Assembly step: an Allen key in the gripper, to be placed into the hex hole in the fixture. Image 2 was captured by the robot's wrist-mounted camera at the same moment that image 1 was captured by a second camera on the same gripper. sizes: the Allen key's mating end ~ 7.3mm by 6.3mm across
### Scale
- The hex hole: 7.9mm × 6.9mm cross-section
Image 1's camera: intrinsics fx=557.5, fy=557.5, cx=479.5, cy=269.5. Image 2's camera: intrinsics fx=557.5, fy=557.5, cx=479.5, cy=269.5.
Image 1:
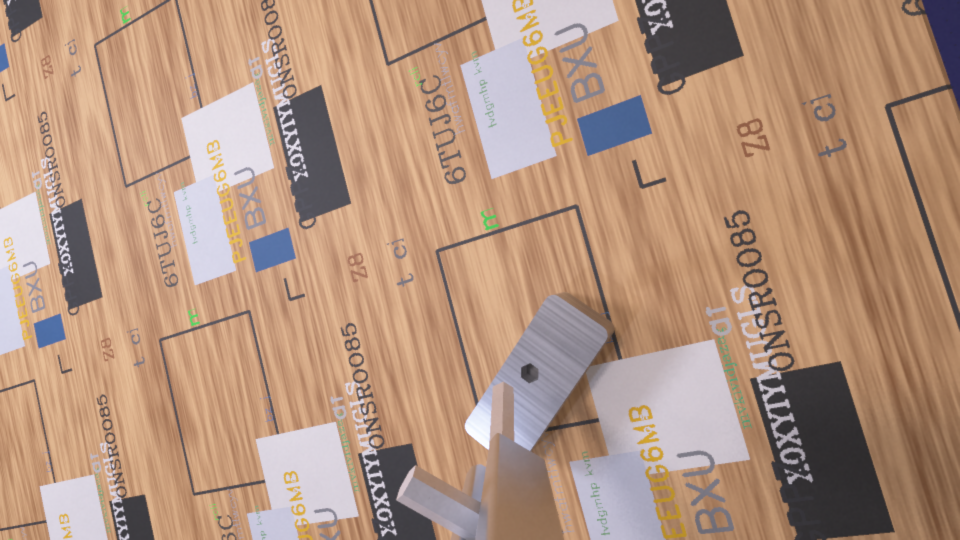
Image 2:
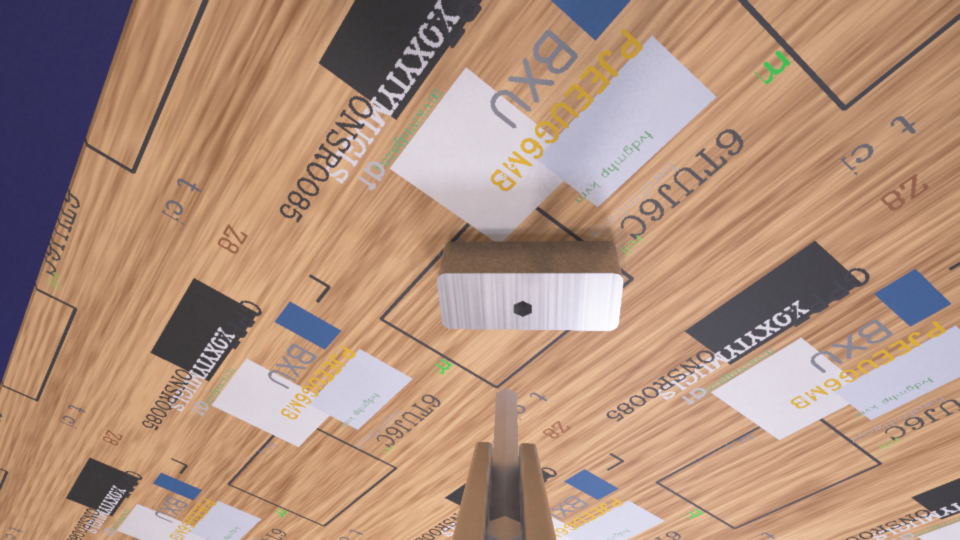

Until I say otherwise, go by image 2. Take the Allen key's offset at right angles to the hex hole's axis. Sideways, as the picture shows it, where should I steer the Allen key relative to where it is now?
Further right

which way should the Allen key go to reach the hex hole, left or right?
right

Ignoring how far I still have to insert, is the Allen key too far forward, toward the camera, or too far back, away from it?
It's too far forward.

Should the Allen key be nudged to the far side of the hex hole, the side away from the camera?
Yes

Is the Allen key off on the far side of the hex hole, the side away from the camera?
No

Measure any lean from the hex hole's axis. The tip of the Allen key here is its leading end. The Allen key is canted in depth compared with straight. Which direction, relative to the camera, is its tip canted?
Away from the camera

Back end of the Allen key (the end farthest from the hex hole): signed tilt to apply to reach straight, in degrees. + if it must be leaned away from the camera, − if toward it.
22°
